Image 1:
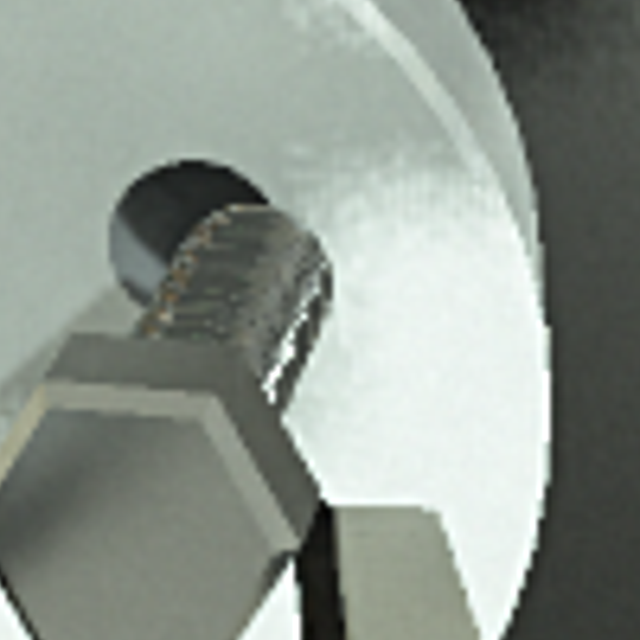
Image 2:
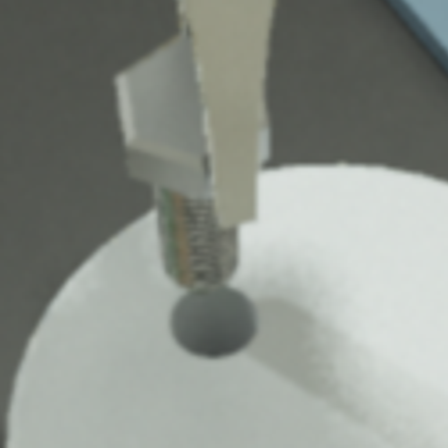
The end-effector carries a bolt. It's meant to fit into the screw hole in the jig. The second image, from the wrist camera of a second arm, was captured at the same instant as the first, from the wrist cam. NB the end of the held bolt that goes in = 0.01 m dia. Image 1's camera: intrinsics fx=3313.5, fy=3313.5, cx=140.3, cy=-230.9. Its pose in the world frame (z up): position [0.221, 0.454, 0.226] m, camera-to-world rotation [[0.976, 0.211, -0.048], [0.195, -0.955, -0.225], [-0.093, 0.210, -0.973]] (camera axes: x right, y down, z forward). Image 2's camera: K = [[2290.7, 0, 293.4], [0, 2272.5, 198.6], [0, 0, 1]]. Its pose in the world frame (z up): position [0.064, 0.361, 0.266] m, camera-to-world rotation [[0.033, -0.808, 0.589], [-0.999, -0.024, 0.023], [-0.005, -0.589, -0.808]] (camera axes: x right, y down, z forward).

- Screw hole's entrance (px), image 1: (194, 243)
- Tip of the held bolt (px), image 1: (257, 276)
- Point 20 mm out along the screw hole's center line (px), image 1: (168, 363)
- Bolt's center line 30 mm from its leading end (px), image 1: (157, 472)
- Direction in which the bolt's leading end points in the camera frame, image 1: [0.21, -0.20, 0.96]
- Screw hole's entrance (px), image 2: (214, 320)
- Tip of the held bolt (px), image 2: (200, 259)
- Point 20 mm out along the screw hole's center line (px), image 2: (208, 229)
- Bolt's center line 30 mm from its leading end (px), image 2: (193, 135)
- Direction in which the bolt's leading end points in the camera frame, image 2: [-0.01, 0.49, 0.87]
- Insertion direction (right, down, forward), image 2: [0.00, 0.59, 0.81]
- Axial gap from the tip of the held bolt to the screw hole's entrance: 7.5 mm
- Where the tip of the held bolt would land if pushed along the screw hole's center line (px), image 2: (202, 292)
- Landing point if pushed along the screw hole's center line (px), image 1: (264, 234)

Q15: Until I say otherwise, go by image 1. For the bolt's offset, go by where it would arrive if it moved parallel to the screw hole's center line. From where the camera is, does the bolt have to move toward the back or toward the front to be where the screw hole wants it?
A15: back

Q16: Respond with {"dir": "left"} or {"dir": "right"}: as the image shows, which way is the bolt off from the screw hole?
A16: {"dir": "right"}

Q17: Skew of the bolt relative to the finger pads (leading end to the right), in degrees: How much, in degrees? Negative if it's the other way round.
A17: 12

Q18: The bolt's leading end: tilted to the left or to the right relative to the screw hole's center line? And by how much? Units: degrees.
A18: Right, 7 deg

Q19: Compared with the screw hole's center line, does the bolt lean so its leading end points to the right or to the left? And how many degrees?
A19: Right, 7 deg
